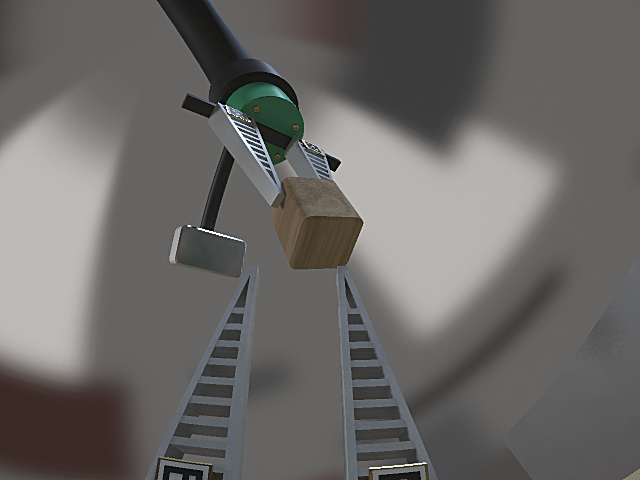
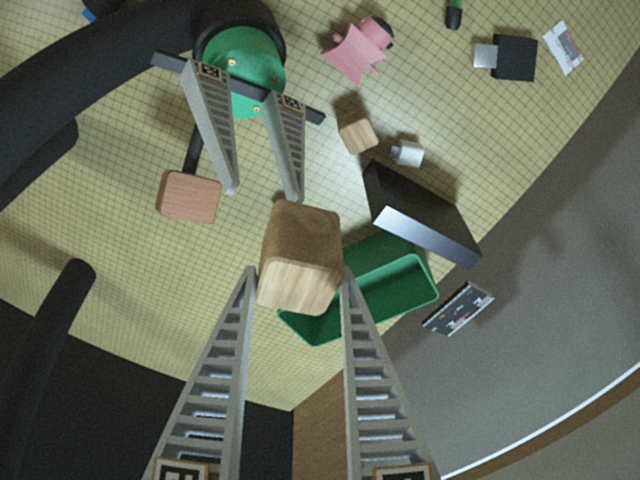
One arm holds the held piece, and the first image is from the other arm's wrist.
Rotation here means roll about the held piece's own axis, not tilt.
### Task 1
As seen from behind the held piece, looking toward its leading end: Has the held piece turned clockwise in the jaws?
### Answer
Yes

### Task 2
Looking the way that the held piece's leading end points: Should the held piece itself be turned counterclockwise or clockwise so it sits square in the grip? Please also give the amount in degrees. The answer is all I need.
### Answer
Counterclockwise, 18°

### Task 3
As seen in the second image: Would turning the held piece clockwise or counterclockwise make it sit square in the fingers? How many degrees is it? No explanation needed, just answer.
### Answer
Counterclockwise, 18°
